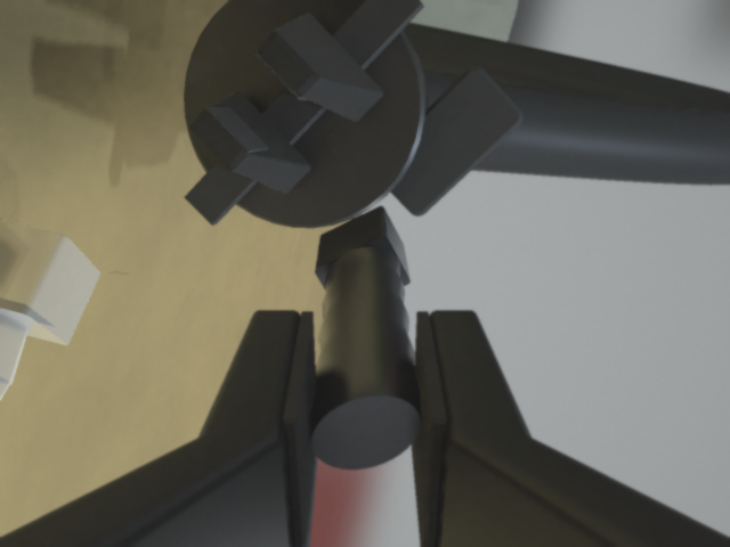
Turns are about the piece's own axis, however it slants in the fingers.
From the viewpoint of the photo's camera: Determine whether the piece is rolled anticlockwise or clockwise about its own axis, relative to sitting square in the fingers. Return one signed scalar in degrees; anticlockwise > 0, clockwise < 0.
27
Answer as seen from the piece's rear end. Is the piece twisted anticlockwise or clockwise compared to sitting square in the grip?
Anticlockwise
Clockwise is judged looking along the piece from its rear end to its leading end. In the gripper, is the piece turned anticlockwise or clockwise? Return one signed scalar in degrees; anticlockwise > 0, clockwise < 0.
27
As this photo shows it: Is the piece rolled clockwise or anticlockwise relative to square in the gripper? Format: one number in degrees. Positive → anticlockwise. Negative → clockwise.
27
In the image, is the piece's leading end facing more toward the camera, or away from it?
Away
